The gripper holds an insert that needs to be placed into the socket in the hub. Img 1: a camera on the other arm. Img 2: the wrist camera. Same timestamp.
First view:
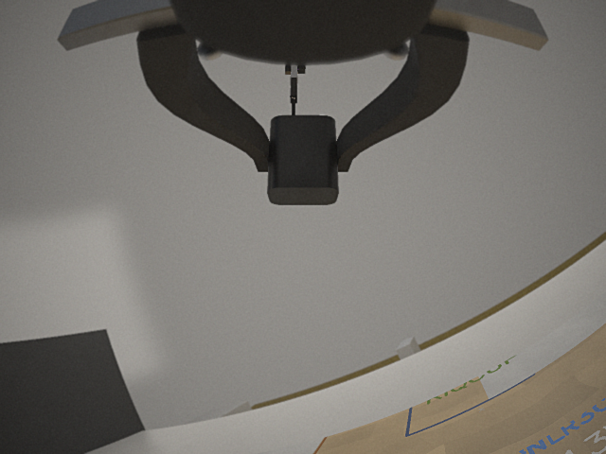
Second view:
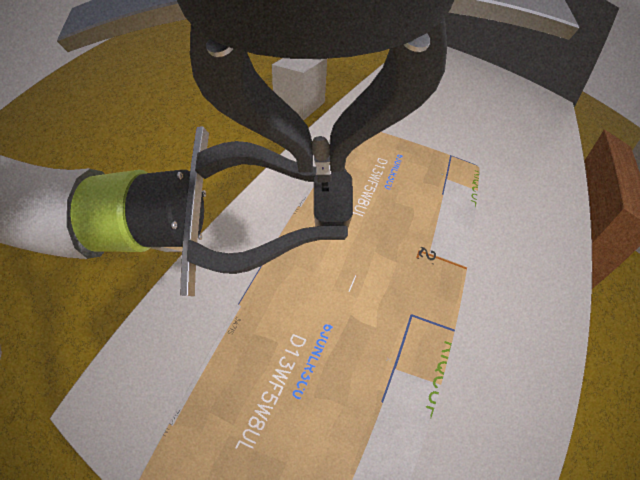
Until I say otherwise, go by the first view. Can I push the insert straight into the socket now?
No. Swing the insert's back end 2° away from the camera, pivoting on its tip. Shift the insert 1.1 mm right. Then guide it straight in.

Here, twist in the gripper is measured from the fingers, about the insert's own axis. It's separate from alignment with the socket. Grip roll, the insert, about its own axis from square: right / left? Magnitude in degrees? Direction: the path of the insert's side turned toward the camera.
Unclear from this view: probably between 12° left and 23° right. I'd look again from closer, or from another side.

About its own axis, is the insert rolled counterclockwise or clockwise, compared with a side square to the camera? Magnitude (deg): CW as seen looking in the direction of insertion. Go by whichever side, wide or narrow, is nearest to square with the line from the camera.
Unclear from this view: probably between 29° clockwise and 25° counterclockwise. I'd look again from closer, or from another side.
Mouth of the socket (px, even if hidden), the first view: x=295, y=122
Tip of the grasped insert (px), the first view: x=293, y=115
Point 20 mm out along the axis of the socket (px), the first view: x=295, y=92
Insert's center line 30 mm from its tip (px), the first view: x=294, y=71
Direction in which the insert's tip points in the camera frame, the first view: [0.00, 0.98, -0.22]
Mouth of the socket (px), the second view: x=325, y=189
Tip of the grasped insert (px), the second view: x=325, y=185
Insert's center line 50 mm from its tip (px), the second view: x=320, y=148
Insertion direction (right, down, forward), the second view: [0.01, 0.18, 0.98]
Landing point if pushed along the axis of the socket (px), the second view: x=325, y=187
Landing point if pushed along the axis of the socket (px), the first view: x=293, y=122
